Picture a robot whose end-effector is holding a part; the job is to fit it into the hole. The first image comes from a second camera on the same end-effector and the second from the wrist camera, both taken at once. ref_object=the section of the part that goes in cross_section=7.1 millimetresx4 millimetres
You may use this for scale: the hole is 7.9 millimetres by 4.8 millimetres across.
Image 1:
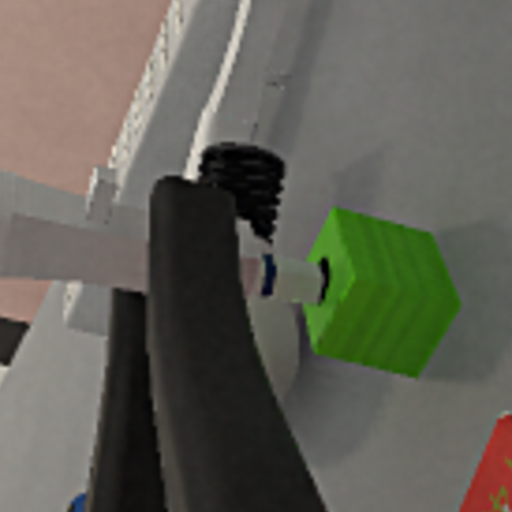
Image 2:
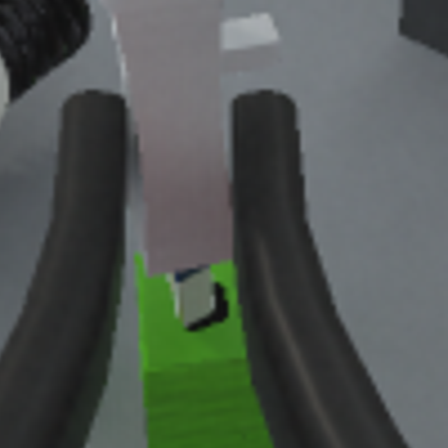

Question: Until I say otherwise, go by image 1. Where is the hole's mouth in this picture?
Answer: (322, 277)

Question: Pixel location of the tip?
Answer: (316, 282)

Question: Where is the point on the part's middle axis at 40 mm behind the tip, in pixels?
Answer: (37, 230)

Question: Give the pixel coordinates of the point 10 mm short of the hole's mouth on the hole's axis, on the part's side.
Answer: (256, 260)

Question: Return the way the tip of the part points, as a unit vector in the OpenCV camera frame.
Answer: [0.96, 0.19, 0.20]

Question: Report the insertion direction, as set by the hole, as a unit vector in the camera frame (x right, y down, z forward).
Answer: [0.94, 0.26, 0.20]

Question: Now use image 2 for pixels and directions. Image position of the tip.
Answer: (192, 299)

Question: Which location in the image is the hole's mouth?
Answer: (204, 302)

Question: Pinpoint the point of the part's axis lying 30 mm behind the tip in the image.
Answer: (169, 83)

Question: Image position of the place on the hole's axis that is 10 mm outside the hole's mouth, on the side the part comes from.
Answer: (203, 234)

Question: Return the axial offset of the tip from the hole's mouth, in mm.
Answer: 0.3 mm

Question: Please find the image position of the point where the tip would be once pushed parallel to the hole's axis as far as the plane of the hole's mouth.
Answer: (193, 301)

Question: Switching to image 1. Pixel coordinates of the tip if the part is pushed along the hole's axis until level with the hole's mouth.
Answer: (318, 282)

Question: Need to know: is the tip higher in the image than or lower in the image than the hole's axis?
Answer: Lower

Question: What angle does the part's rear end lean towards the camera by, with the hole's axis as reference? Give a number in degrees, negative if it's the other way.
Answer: -1

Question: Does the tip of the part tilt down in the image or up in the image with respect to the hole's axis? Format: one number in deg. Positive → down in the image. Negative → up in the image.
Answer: -4

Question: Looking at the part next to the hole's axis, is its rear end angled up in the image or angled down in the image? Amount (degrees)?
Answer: Down, 4°

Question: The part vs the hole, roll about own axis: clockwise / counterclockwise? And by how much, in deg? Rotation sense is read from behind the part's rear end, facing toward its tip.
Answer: Counterclockwise, 7°

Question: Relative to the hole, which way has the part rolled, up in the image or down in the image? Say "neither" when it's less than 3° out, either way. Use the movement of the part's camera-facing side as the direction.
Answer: Up

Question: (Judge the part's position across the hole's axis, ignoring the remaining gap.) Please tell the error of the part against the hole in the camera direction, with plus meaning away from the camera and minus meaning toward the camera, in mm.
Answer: +0.9 mm

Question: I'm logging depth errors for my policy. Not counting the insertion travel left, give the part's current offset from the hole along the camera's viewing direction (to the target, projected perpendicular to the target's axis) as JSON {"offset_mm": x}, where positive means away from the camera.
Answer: {"offset_mm": 0.9}
